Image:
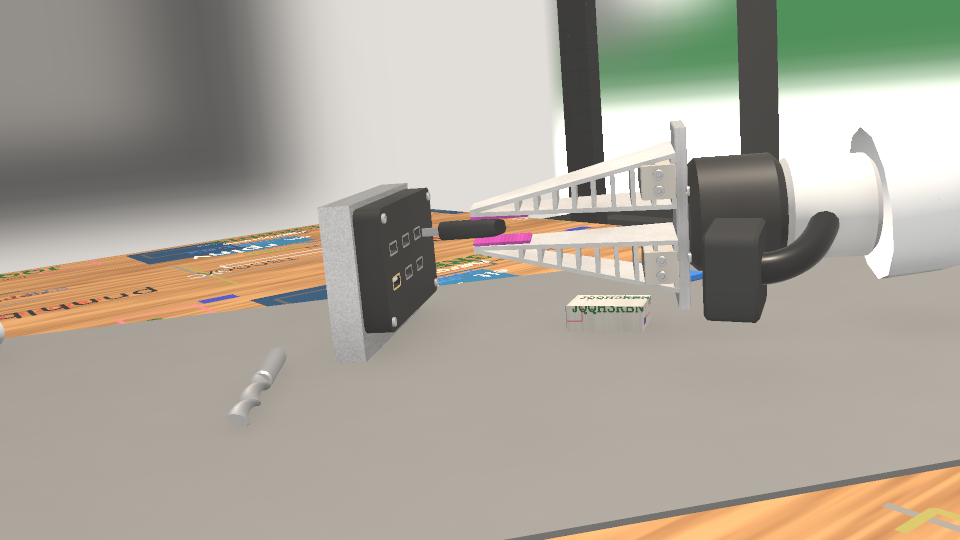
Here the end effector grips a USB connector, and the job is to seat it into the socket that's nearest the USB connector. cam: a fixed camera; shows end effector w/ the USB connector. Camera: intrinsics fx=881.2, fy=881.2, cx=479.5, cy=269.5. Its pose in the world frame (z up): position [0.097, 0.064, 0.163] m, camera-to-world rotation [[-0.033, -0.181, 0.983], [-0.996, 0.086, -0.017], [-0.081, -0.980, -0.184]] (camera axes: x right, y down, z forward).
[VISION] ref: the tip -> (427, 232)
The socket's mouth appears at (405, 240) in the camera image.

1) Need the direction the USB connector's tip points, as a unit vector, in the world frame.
[0.49, 0.87, -0.06]
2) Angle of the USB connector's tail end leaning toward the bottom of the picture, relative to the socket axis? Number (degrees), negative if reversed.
-1
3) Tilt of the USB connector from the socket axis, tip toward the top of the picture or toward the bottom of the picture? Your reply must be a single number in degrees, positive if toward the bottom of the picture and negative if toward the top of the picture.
1
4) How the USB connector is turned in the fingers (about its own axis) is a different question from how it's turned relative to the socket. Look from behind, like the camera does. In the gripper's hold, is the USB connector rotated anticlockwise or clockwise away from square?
It's rotated clockwise by 13 degrees.
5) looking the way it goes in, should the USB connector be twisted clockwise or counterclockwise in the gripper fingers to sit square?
counterclockwise
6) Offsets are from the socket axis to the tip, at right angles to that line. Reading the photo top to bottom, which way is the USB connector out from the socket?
Toward the top
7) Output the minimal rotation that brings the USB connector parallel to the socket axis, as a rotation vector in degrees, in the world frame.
[3, -1, 17]
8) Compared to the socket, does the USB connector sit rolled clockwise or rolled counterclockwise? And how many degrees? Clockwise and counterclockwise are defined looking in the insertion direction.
clockwise, 7 degrees
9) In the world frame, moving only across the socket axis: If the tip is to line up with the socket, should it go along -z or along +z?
-z
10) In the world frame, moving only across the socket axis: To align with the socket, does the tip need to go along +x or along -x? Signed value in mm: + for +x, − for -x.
3.5
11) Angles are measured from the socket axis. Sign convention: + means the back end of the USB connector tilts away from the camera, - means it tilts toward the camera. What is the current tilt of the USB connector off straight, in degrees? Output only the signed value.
-18
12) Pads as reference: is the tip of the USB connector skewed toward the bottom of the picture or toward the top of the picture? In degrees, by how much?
down, 6 degrees
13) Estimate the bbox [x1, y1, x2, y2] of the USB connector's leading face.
[421, 227, 433, 236]
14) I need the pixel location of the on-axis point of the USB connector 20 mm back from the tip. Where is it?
(459, 229)
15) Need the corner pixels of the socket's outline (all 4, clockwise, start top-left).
(402, 237), (408, 234), (409, 242), (403, 246)
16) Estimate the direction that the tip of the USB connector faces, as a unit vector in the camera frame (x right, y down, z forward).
[-0.88, 0.04, 0.48]
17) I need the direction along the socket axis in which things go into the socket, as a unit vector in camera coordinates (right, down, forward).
[-0.98, 0.05, 0.19]
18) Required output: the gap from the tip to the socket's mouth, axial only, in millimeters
13.7 mm
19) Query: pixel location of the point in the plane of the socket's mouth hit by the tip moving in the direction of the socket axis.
(403, 233)
